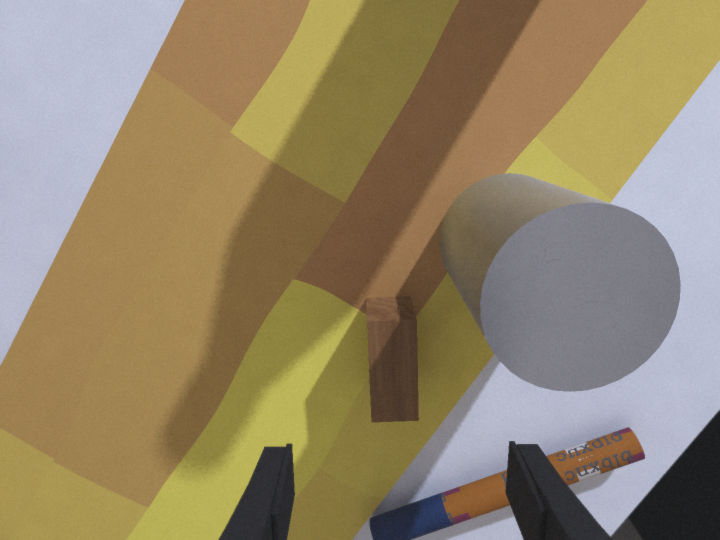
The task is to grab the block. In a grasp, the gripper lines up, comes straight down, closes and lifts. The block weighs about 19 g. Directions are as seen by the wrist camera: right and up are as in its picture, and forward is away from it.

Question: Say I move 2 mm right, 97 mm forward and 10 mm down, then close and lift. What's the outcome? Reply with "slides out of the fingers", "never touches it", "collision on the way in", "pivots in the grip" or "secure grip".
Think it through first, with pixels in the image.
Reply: Open fingertips: (323, 414) and (453, 412)
Their height above the table: 22 mm
Way in: clear.
The fingers overlap it by 9 mm from their tips.
Width at the pads: 20 mm
Once gripped, the pads press on it head-on.
Weight: about 19 g
Center of mass: (391, 357), 22 mm horizontally from the middle of where it's gripped
The pads can hold that.
Answer: secure grip

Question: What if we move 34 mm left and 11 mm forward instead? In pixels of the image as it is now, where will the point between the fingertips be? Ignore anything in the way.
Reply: (285, 455)

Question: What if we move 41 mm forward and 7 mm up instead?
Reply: (391, 408)

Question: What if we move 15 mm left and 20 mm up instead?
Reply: (346, 397)

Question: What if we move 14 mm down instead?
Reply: (400, 516)
